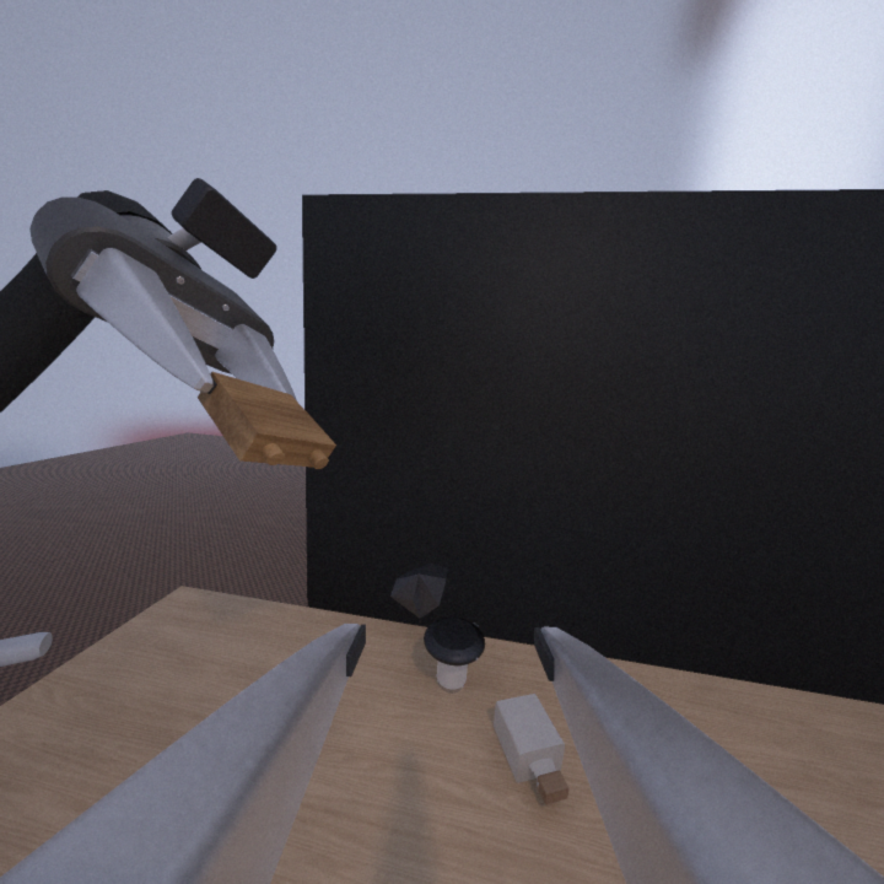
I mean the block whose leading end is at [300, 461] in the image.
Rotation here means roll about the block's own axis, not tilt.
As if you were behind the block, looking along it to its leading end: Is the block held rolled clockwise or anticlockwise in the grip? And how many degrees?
clockwise, 7°

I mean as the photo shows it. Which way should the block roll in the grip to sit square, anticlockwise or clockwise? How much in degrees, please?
clockwise, 7°
